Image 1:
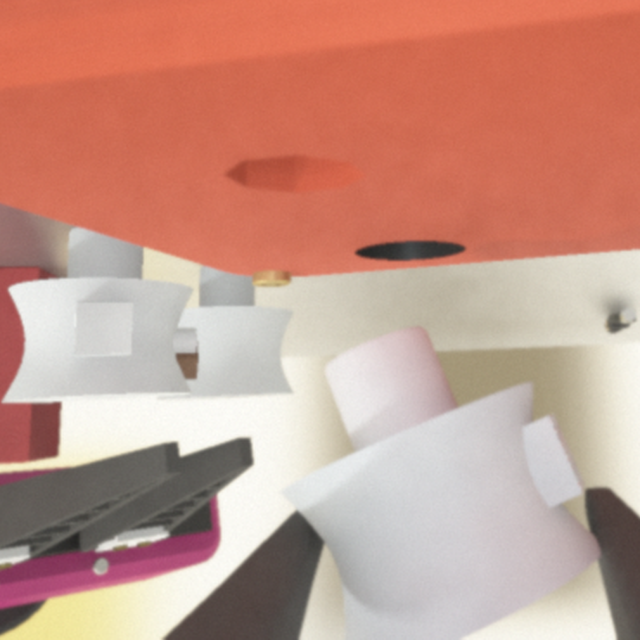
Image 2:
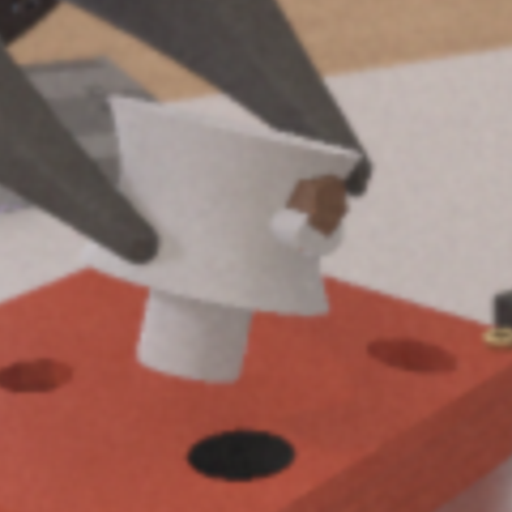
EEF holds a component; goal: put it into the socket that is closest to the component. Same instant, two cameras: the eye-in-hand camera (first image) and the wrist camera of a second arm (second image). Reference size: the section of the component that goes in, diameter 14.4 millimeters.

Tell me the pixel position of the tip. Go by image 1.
[375, 347]
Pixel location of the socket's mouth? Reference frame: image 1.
[410, 251]
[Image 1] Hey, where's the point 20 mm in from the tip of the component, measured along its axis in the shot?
[431, 491]
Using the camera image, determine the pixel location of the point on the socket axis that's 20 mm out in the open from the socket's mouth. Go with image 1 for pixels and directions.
[416, 394]
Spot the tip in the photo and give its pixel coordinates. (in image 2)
[188, 368]
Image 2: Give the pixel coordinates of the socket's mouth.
[241, 454]
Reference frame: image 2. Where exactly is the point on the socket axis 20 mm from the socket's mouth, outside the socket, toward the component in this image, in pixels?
[235, 328]
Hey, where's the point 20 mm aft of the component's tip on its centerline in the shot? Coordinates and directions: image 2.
[216, 229]
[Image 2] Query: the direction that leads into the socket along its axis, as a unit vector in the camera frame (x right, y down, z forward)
[-0.03, 0.87, 0.49]
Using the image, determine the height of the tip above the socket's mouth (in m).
0.0137
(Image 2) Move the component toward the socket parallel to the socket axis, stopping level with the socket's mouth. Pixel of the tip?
[193, 454]
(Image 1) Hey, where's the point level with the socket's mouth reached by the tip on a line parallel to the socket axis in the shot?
[372, 246]
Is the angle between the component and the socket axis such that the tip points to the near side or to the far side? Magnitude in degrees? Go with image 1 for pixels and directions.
5 deg to the far side
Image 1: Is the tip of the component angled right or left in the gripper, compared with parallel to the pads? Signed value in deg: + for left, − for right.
20
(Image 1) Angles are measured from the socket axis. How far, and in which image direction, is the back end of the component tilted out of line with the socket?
20° to the right
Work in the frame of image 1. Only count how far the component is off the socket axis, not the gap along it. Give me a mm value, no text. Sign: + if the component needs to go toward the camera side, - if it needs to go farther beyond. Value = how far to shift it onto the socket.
-4.4
